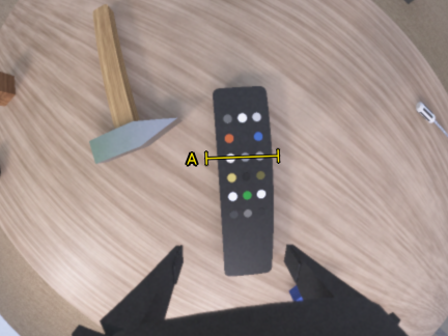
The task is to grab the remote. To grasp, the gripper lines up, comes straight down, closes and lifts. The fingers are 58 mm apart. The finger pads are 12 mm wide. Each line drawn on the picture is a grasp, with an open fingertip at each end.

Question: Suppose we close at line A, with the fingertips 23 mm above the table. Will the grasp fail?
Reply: Yes
